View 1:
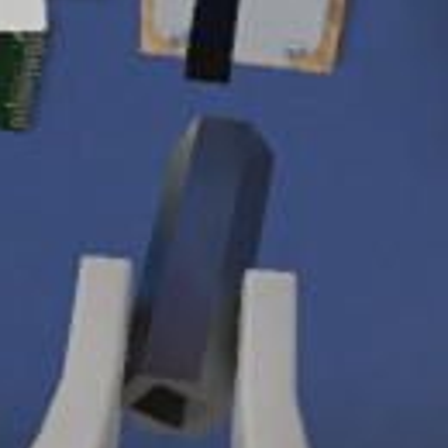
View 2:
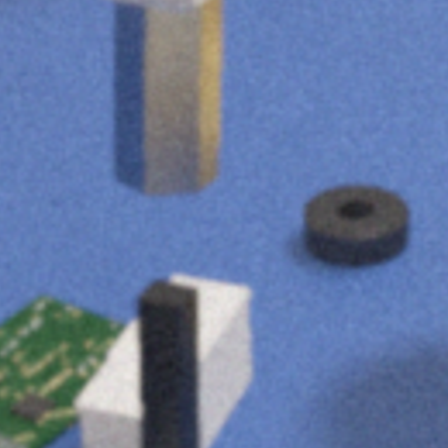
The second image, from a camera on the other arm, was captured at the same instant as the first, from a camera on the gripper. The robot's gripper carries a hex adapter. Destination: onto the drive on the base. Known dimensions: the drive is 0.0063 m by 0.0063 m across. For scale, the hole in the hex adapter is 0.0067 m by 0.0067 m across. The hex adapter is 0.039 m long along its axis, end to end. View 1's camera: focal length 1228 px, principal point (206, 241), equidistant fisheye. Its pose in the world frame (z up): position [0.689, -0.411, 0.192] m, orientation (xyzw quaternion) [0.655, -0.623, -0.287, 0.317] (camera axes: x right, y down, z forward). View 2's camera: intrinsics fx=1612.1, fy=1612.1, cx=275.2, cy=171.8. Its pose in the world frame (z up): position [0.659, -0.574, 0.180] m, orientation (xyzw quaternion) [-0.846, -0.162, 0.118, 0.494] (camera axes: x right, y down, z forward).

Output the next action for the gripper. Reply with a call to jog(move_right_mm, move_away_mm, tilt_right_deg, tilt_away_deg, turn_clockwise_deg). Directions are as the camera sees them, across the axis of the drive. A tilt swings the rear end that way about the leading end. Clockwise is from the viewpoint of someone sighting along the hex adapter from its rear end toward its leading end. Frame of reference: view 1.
jog(-3.6, 2.2, 4, 0, -27)
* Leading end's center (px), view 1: (224, 148)
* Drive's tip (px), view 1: (208, 65)
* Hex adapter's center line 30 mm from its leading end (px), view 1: (184, 337)
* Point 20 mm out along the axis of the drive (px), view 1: (193, 170)
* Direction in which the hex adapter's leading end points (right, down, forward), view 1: [0.16, -0.76, 0.63]
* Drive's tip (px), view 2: (167, 292)
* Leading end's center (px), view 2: (166, 180)
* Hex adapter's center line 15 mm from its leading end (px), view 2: (168, 62)
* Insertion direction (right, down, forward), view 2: [-0.01, 0.92, 0.39]
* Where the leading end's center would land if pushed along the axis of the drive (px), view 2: (169, 307)
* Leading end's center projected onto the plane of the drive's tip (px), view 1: (236, 57)
